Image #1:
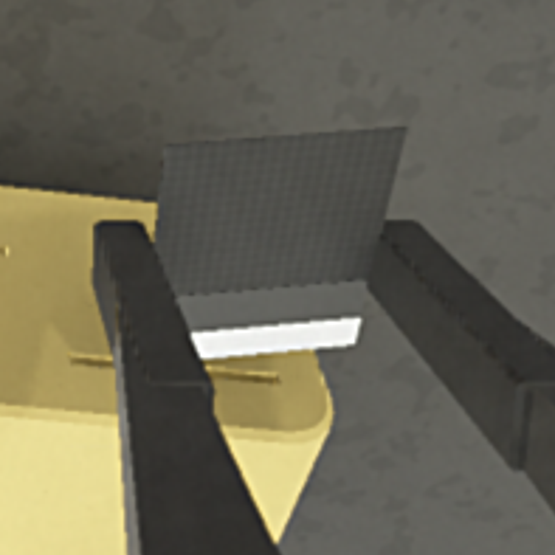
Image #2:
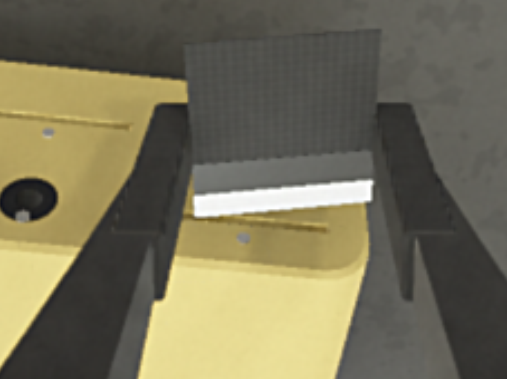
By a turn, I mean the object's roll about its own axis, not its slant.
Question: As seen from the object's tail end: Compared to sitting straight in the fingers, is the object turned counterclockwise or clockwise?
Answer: counterclockwise
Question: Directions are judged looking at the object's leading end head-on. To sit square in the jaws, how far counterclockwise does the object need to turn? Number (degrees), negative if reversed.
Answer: 7
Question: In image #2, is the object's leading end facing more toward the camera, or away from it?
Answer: away
